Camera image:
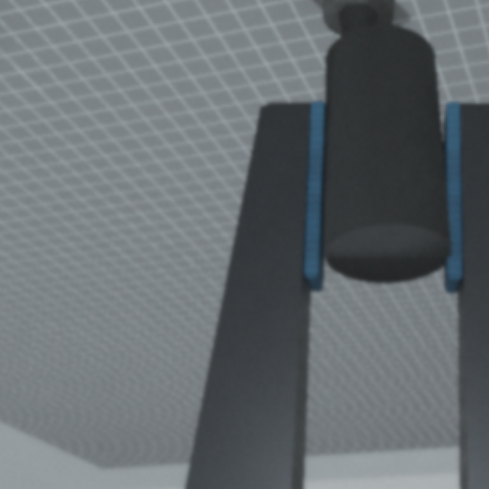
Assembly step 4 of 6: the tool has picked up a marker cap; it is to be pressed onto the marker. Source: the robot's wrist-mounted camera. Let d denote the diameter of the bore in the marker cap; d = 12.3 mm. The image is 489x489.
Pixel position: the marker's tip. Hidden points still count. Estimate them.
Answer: (357, 46)
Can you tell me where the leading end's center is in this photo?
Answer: (380, 60)
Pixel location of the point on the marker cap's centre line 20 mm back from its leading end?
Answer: (385, 179)
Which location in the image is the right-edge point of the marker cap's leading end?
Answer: (435, 59)
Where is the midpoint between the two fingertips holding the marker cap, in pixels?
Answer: (385, 113)
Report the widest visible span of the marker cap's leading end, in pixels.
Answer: 110
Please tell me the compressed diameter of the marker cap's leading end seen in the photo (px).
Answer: 71
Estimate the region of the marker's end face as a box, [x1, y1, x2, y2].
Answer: [345, 39, 369, 54]
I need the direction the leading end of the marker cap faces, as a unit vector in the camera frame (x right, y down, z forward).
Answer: [-0.02, -0.85, 0.53]
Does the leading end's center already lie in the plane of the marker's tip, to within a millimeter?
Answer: Yes
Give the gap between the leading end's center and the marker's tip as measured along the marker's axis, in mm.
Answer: 0.4
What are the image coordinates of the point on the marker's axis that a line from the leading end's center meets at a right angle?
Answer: (357, 49)
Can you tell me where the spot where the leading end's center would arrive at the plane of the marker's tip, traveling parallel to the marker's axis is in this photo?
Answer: (380, 58)
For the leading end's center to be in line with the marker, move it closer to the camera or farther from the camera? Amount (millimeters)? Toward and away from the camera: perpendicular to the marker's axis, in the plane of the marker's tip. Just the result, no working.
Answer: 2.5 mm closer
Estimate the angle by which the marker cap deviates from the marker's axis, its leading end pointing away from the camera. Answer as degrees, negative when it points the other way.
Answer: 1
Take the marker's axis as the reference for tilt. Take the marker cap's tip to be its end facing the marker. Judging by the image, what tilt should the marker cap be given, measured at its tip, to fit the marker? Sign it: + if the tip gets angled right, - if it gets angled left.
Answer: 2°
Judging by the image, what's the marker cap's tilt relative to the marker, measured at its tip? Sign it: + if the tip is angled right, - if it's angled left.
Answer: -2°
